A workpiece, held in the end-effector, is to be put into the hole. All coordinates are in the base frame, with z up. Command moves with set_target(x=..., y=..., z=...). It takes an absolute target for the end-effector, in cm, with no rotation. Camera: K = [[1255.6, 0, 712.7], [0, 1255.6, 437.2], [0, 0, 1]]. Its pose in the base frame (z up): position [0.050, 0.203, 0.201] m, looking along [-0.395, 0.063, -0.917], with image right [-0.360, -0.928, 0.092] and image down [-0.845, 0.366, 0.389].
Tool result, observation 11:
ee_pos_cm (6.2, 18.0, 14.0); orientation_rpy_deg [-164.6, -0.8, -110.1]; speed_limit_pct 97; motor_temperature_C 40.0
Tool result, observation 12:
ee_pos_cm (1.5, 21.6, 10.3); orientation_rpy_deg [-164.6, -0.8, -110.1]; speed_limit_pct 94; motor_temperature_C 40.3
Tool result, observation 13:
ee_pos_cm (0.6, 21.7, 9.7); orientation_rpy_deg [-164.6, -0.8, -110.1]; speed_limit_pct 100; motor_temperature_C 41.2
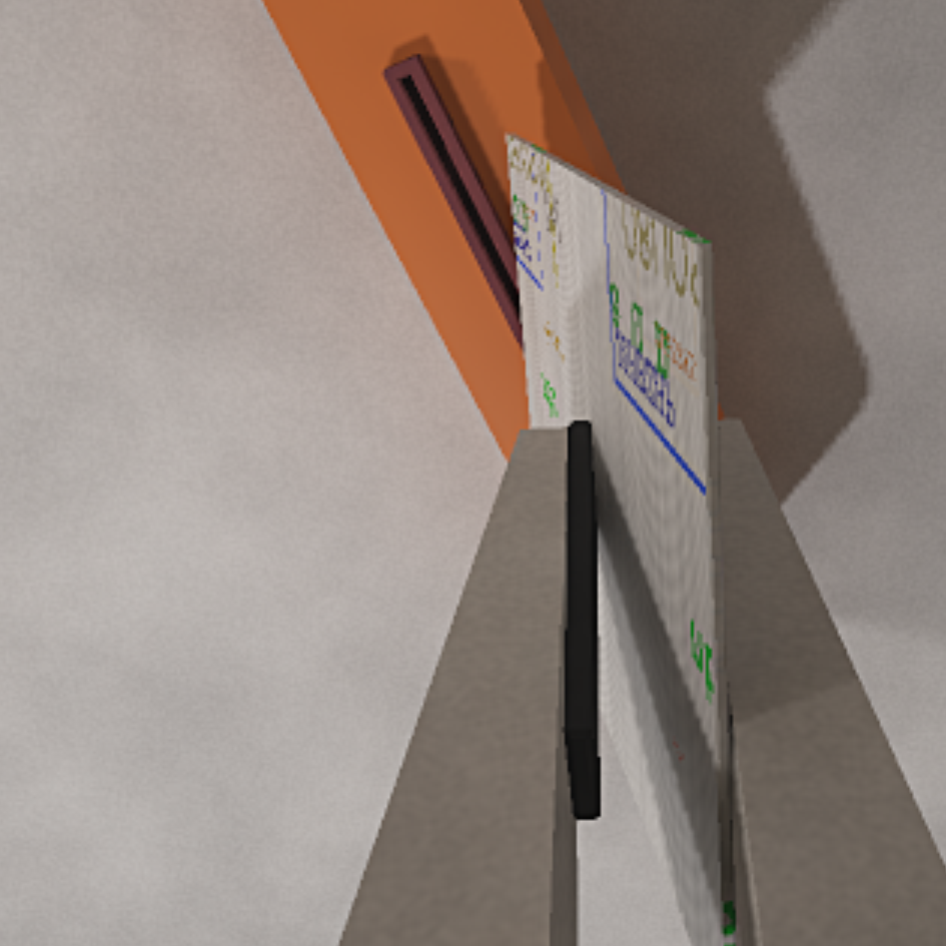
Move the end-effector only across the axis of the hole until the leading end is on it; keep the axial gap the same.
set_target(x=1.4, y=21.7, z=9.7)

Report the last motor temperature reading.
41.2 C

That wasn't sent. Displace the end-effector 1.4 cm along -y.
set_target(x=0.6, y=20.3, z=9.7)
